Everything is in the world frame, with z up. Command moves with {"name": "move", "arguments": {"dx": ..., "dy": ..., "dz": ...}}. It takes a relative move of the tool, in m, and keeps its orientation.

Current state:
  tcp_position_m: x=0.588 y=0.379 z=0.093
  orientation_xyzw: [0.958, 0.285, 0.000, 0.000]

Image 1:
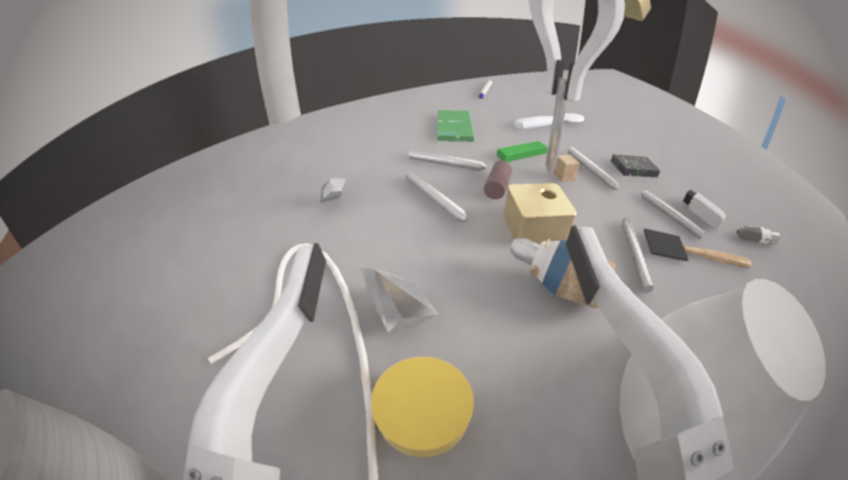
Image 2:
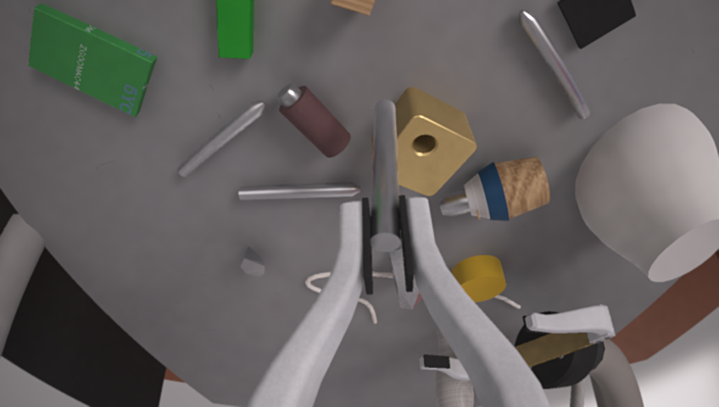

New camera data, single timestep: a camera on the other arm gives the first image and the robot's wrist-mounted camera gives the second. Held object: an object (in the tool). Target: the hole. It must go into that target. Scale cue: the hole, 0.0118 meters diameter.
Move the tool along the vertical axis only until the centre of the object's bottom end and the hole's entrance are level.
{"name": "move", "arguments": {"dx": 0.000, "dy": 0.000, "dz": -0.001}}
